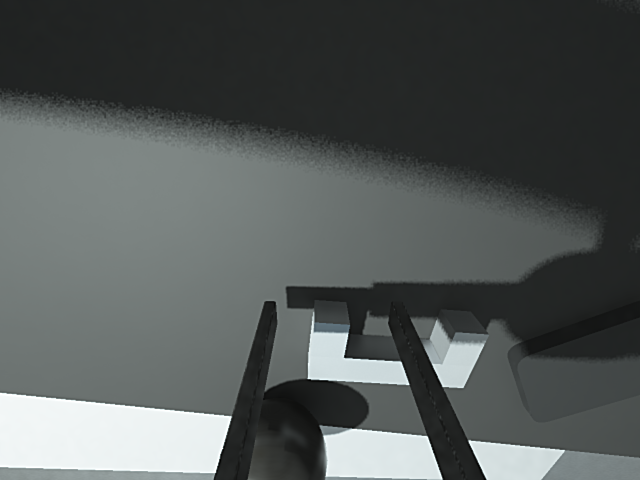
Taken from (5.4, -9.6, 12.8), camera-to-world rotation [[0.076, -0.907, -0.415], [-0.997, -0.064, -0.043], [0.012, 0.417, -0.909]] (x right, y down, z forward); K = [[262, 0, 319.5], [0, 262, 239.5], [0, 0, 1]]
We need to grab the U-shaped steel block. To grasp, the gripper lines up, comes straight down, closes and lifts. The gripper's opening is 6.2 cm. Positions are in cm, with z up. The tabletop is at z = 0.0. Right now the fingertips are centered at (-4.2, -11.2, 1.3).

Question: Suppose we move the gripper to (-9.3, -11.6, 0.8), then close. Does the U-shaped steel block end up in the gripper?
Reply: No

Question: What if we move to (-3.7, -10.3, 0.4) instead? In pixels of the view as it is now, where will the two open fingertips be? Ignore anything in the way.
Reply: (262, 294) and (370, 294)

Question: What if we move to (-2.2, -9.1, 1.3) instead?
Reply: (236, 278) and (355, 278)

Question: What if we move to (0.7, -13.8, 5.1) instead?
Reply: (339, 275) and (517, 276)

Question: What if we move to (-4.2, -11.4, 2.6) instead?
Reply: (276, 328) and (397, 328)

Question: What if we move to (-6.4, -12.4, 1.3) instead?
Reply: (296, 342) and (401, 342)

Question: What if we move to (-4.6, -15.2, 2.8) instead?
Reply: (350, 340) and (470, 340)
